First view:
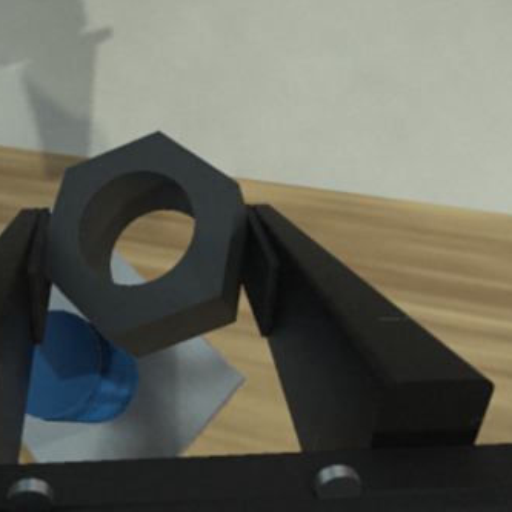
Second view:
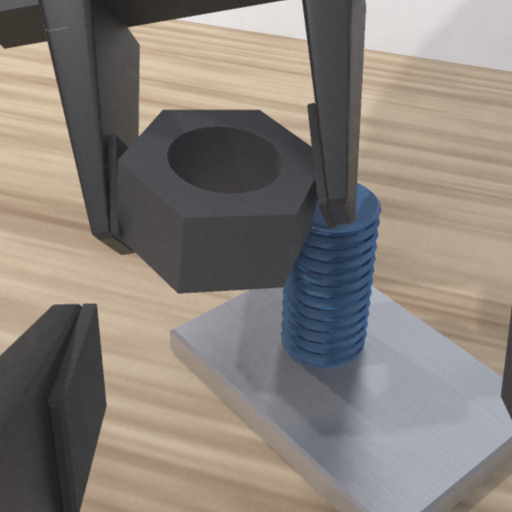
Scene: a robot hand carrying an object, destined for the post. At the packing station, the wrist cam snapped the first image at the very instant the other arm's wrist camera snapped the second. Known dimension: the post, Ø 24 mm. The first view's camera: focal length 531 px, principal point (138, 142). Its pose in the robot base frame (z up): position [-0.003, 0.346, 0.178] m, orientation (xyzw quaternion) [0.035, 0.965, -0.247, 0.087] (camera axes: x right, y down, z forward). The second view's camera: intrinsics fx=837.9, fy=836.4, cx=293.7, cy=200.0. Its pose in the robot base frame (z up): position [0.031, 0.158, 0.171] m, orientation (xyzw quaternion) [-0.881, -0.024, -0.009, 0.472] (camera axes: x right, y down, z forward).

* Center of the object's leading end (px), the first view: (160, 258)
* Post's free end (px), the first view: (50, 361)
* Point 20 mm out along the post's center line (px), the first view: (16, 349)
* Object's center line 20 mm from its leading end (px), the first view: (135, 225)
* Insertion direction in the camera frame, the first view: [0.18, 0.47, 0.86]
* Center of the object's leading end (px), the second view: (217, 232)
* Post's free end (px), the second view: (334, 201)
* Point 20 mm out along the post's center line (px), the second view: (339, 130)
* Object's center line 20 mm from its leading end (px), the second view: (225, 159)
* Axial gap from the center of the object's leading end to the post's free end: 3.7 mm
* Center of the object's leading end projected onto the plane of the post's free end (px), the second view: (217, 244)
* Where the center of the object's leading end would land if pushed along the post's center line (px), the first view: (162, 263)

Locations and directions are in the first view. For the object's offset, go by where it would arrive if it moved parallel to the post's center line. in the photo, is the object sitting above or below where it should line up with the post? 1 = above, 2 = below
1

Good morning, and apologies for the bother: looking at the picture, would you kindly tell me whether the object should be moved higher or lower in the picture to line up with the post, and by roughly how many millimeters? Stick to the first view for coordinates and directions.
Lower, by 21.2 mm

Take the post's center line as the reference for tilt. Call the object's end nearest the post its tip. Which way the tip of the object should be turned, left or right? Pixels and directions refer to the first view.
It should be turned to the left.

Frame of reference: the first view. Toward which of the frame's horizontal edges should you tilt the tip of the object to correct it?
Toward the top edge

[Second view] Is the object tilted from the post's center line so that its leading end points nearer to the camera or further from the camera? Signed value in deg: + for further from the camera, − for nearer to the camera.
4

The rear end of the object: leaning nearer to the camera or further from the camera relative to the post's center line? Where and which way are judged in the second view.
Nearer

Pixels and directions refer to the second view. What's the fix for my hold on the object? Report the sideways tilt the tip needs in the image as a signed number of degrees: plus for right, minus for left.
6°

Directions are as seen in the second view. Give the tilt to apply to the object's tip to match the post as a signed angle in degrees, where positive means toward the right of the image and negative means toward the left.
+6°

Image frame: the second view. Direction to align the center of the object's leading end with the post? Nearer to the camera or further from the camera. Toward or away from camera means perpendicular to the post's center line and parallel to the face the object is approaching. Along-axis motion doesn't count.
Further

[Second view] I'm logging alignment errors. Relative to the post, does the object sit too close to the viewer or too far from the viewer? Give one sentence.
It sits too close to the viewer.
